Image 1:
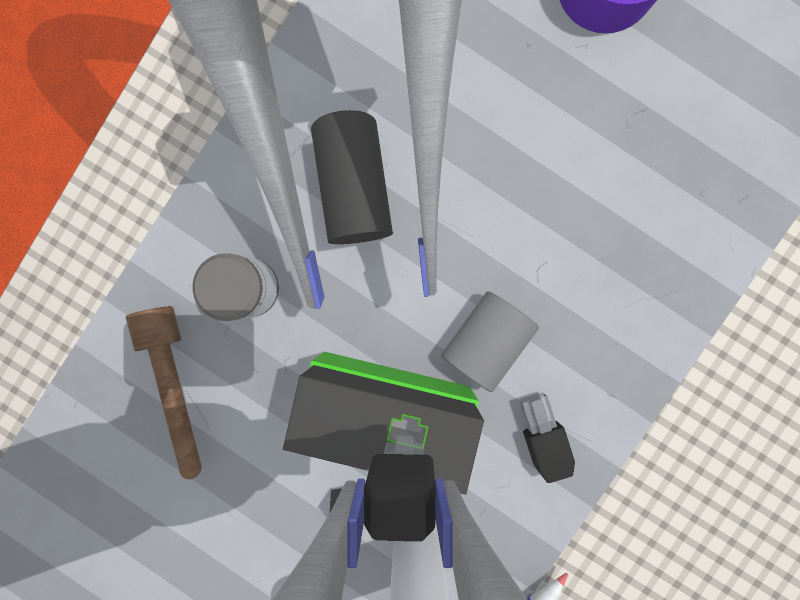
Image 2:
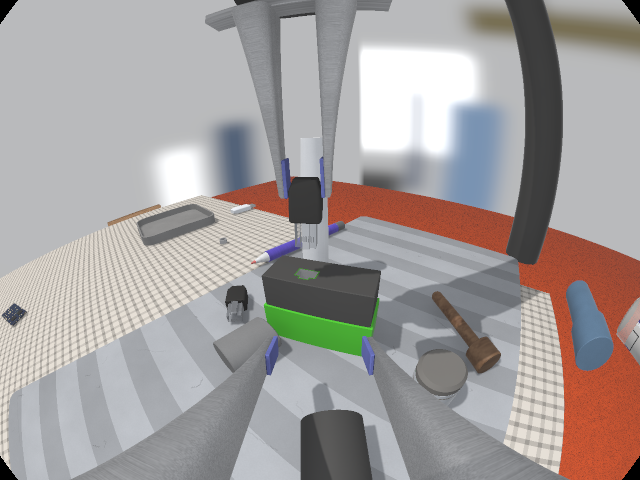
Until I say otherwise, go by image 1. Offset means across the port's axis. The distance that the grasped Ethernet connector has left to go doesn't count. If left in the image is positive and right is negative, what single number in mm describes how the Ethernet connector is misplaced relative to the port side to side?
+1 mm

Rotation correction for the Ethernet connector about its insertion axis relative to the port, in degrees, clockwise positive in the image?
+13

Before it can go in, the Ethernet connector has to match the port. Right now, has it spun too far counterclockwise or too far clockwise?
counterclockwise

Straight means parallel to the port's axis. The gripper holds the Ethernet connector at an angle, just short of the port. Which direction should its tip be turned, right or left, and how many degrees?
Left, 2 degrees

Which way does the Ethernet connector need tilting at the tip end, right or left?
Left

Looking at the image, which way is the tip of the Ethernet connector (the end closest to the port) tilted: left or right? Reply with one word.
right
